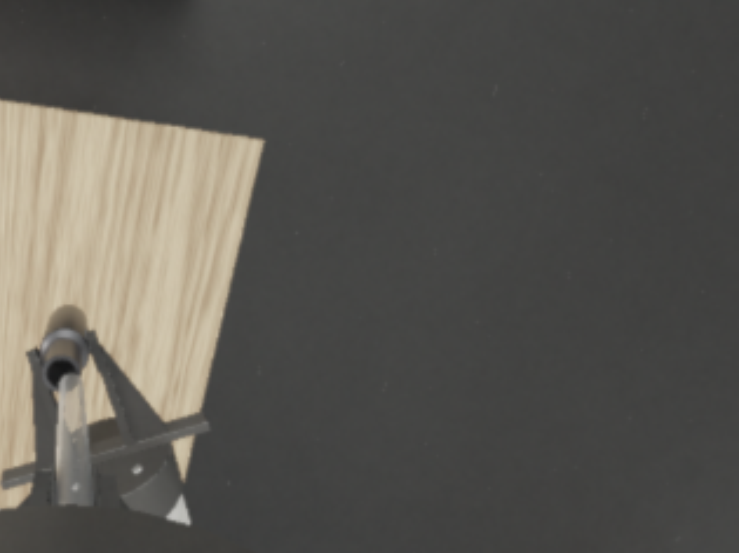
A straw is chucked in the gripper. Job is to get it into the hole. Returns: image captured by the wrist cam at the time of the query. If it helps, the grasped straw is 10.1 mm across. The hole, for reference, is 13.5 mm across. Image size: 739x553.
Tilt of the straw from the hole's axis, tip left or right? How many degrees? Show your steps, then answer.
Tip at (71, 384)
50 mm back along its center line: (72, 430)
If it were straight, that would be at (68, 431)
The difference has a component of 4.0 px right
At about 2.97 px/mm, that's 4.0 / 2.97 = 1.3 mm
Its tail end leans asin(1.3 / 50) = 1° that way, so its tip points left
So: 1 degree left

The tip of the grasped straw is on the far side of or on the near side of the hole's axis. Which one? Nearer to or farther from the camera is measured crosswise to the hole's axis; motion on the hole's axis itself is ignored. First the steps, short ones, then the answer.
Tip at (71, 384), hole at (61, 374)
Gap along the axis ≈ 2.7 mm
Pushed straight in, it lands at (71, 382)
Its miss has a component of 7.7 px to the far side
Scale that way ≈ 2.2 px/mm
Offset = 7.7 / 2.2 = 3.5 mm
So: Far side

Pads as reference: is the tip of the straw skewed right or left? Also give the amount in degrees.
2 degrees left

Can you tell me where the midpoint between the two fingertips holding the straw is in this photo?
(74, 482)

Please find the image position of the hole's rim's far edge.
(60, 388)

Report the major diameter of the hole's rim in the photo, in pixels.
31

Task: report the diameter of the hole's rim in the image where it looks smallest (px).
30

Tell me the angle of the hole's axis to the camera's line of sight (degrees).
17
